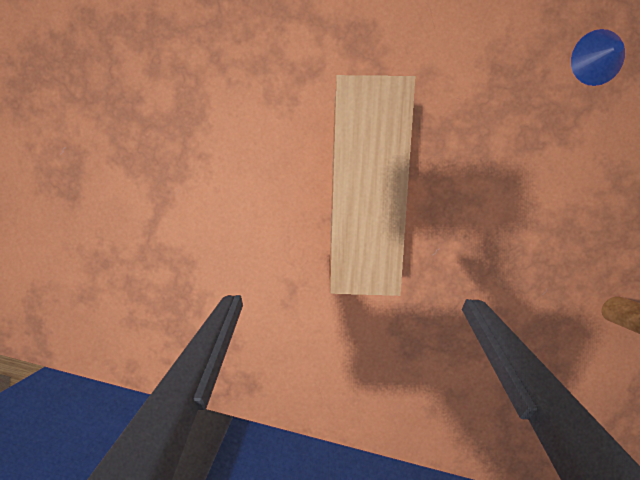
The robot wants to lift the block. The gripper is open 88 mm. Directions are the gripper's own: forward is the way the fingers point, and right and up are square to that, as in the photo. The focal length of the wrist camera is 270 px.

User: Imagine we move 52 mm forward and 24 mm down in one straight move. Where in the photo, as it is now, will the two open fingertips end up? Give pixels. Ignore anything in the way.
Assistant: [271, 266] and [416, 268]

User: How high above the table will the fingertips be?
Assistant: 70 mm

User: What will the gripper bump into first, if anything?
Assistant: Nothing

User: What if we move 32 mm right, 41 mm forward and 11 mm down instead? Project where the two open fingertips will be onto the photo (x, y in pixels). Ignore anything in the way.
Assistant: [324, 260] and [486, 262]

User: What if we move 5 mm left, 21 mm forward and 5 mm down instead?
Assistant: [246, 275] and [430, 278]

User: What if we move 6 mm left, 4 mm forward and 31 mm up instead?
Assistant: [214, 230] and [465, 233]

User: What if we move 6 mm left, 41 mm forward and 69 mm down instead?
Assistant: [266, 329] and [398, 331]

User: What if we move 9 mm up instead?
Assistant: [238, 283] and [469, 287]

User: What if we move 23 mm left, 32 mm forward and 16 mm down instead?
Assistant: [221, 276] and [386, 279]

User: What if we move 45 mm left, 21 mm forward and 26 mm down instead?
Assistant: [176, 305] and [344, 308]
